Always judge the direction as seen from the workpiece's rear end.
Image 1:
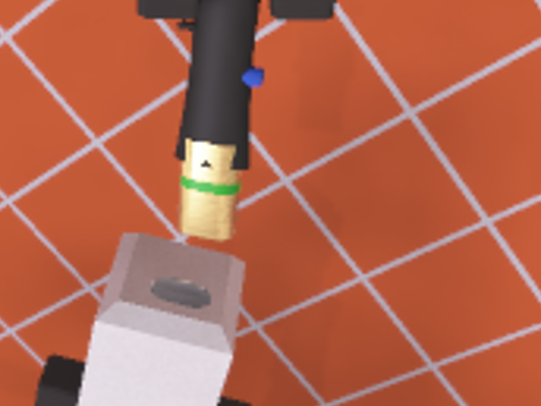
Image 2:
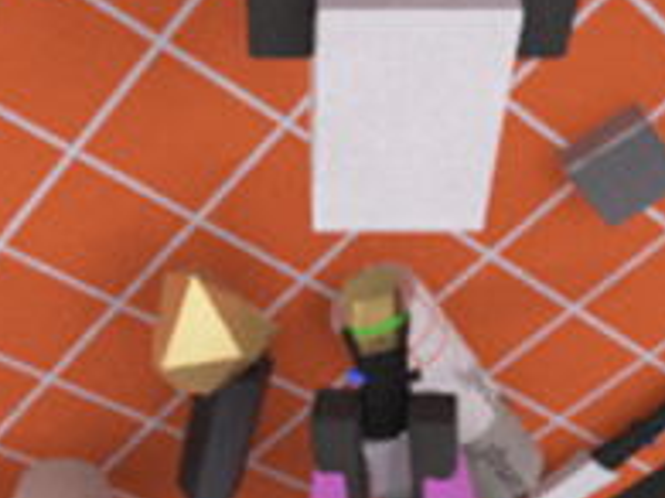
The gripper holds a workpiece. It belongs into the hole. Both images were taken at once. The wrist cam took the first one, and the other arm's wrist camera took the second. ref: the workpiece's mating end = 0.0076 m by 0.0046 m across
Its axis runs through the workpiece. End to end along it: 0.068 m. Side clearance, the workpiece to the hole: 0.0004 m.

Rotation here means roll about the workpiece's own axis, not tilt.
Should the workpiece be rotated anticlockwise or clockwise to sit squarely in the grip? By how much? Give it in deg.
Anticlockwise, 23°
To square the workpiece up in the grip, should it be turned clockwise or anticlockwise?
Anticlockwise
